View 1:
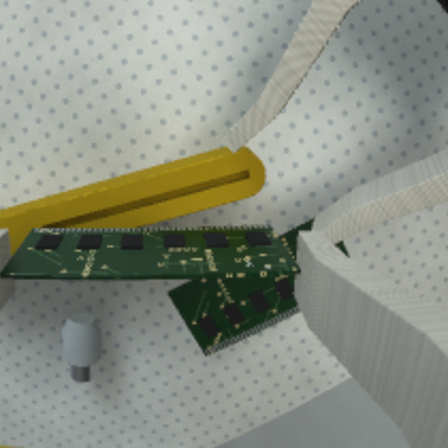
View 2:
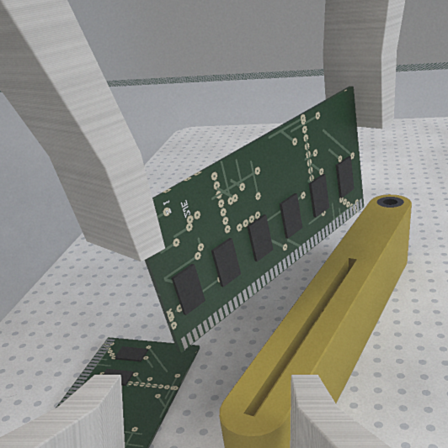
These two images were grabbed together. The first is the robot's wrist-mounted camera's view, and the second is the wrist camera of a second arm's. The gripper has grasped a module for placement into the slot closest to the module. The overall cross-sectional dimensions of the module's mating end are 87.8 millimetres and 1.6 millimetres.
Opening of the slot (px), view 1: (141, 203)
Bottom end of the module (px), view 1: (151, 229)
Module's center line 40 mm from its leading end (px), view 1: (149, 275)
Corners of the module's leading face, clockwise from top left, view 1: (38, 227), (264, 224), (264, 228), (38, 231)
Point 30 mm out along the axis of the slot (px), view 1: (131, 221)
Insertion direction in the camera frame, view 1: [0.02, -0.15, 0.99]
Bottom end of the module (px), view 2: (283, 269)
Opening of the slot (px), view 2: (310, 322)
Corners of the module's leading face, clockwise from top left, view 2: (183, 347), (357, 209), (360, 210), (187, 348)
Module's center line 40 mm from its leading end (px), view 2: (259, 143)
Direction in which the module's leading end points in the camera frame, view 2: [0.19, 0.80, 0.56]
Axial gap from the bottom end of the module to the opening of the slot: 21.6 mm
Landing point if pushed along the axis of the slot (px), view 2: (287, 326)
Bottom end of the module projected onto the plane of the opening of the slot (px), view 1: (156, 215)
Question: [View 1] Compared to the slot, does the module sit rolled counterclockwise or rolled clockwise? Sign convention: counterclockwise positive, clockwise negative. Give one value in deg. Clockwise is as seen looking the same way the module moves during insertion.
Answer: -16
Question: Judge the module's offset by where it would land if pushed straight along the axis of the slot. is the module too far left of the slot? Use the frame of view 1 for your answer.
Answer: no
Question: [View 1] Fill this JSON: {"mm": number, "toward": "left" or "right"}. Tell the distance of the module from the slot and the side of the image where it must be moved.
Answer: {"mm": 5.8, "toward": "left"}
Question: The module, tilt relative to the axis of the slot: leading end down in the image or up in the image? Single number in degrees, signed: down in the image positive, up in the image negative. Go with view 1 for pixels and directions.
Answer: -4
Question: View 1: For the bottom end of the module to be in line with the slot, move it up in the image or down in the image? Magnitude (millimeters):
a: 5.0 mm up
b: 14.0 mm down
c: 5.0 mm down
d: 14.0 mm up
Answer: a
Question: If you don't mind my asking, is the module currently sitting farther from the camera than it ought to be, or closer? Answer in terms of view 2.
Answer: closer
